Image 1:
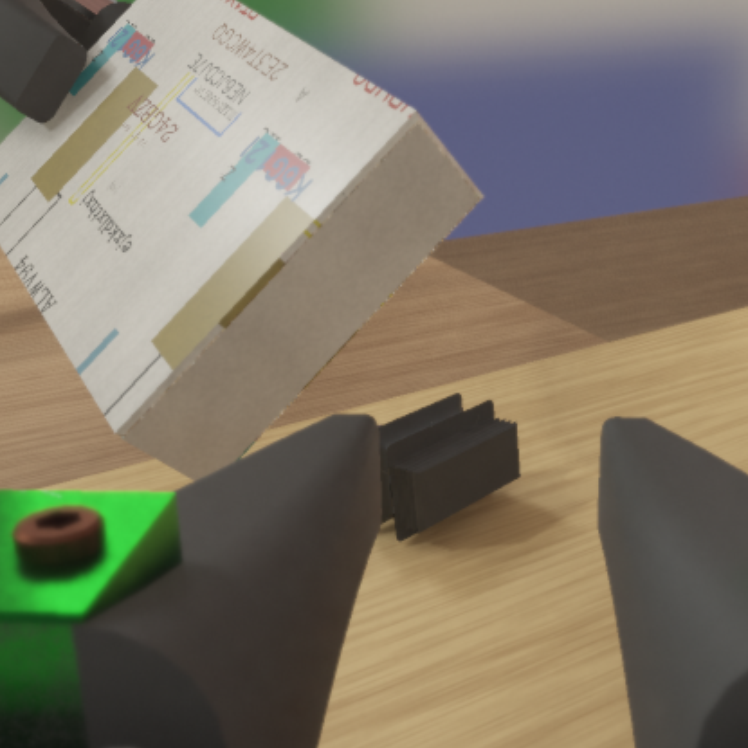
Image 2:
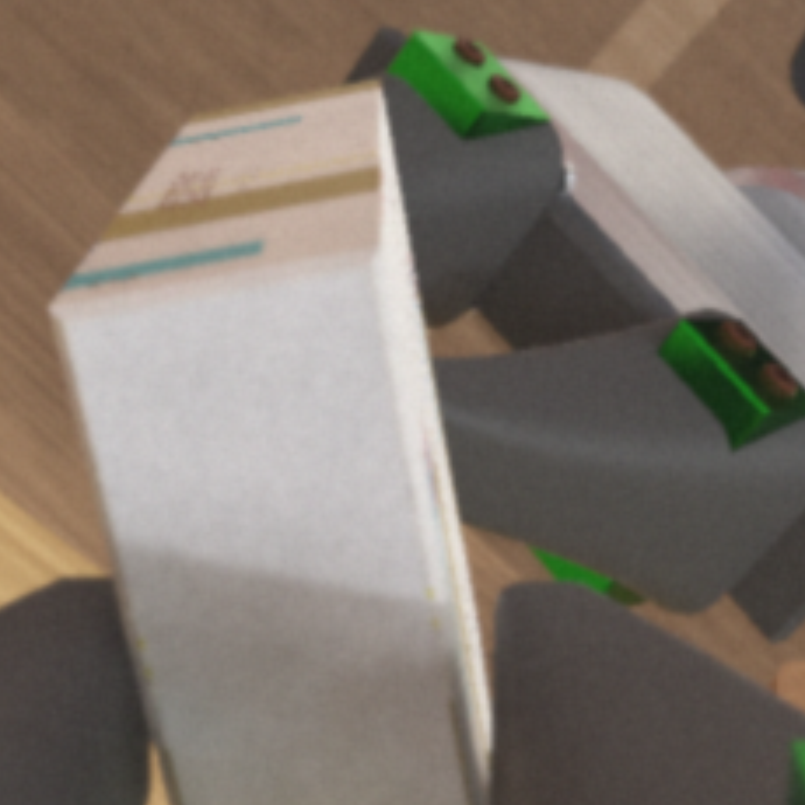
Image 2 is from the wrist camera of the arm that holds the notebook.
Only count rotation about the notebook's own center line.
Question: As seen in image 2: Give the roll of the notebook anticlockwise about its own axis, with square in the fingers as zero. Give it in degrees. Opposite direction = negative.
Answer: 11.2
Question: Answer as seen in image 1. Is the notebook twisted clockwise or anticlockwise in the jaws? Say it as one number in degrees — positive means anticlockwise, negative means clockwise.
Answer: -11.2
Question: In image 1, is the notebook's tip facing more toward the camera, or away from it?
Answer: Toward
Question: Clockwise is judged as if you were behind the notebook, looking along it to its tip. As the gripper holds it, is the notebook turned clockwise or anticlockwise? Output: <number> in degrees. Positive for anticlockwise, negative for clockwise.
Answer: 11.2
